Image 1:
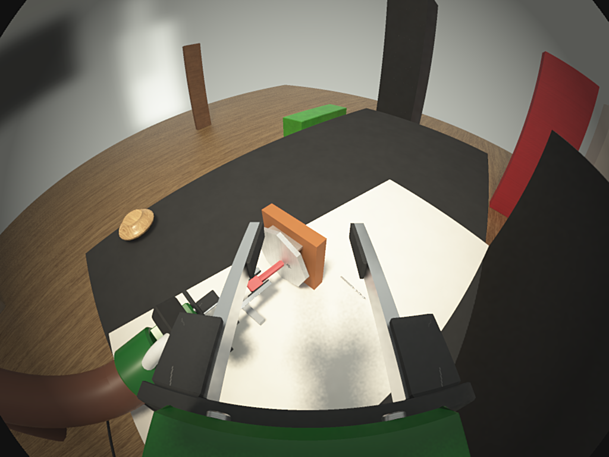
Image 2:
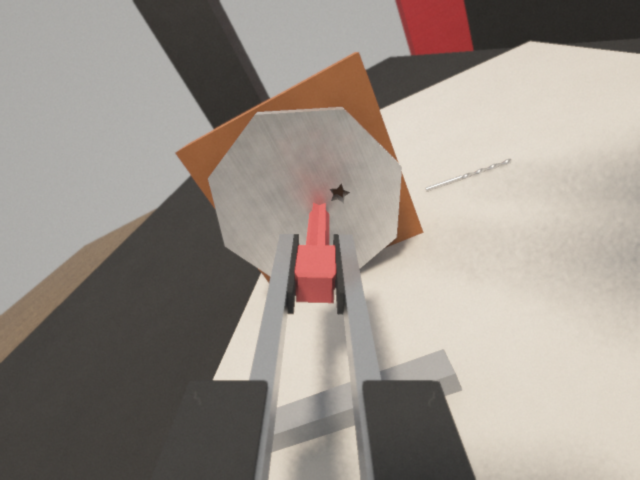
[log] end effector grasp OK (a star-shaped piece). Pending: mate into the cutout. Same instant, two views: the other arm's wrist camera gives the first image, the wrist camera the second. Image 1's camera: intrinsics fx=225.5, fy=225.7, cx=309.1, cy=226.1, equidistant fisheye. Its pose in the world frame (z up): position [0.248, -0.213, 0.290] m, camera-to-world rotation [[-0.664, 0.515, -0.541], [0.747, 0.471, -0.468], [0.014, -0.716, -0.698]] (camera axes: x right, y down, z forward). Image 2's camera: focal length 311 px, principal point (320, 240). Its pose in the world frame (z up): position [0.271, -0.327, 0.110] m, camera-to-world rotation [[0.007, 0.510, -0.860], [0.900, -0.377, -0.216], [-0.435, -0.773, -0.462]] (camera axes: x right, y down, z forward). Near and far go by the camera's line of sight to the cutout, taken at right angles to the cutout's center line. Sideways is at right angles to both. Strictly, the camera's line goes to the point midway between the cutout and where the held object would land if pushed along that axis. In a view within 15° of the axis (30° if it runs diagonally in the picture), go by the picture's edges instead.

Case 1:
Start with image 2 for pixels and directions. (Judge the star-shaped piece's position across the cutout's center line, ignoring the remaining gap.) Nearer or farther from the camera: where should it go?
nearer
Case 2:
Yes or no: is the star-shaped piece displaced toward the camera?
No
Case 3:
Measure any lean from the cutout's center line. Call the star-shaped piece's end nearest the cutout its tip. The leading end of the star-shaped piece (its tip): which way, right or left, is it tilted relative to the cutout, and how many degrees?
Right, 2°
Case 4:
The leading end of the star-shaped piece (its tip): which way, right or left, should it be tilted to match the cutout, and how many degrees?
Left, 2°
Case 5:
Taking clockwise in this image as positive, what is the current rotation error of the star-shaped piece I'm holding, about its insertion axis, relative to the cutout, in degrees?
+26°
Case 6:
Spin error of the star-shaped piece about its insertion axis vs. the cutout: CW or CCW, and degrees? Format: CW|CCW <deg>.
CW 26
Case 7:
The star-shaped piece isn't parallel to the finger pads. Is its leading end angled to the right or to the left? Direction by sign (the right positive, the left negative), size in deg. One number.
2
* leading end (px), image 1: (282, 262)
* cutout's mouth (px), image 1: (288, 265)
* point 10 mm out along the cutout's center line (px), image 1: (282, 270)
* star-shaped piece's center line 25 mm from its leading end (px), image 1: (267, 273)
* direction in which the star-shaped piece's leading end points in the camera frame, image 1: [0.69, -0.50, 0.52]
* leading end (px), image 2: (319, 210)
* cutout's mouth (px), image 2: (339, 193)
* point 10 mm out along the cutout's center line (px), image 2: (340, 202)
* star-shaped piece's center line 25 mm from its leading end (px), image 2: (317, 239)
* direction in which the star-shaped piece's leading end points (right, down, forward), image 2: [0.02, -0.53, 0.85]
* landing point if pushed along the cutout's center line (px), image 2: (319, 210)
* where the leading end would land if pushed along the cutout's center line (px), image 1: (282, 262)
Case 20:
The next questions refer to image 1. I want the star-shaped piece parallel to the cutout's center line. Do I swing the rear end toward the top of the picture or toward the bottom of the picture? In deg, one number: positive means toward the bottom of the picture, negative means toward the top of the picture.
2
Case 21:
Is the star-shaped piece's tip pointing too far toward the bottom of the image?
Yes
